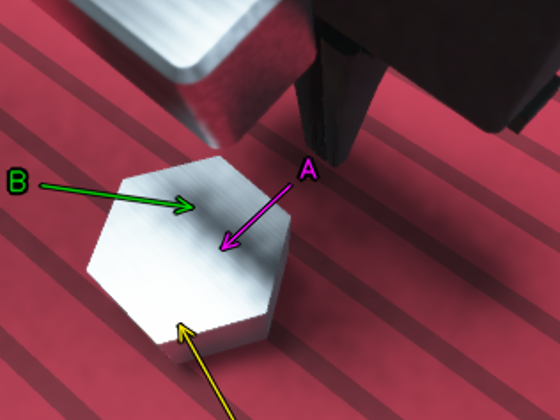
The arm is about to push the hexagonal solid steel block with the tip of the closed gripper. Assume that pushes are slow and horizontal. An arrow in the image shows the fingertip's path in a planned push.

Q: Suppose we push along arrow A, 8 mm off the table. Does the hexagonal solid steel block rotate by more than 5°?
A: No
